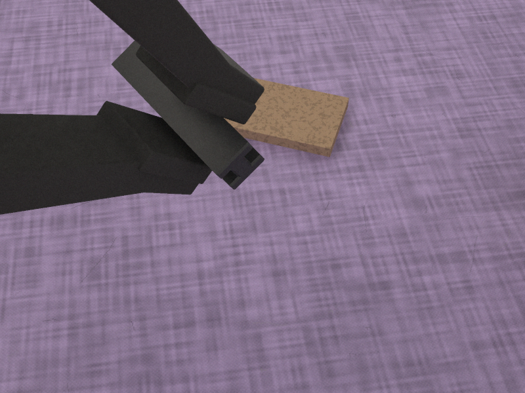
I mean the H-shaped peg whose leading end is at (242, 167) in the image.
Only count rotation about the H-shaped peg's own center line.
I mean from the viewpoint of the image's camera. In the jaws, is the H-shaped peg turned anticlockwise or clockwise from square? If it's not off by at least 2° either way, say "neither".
Clockwise
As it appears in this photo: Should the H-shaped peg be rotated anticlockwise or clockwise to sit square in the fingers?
Anticlockwise
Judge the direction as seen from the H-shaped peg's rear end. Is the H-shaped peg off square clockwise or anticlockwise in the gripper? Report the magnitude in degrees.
17° anticlockwise
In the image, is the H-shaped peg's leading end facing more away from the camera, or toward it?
Toward
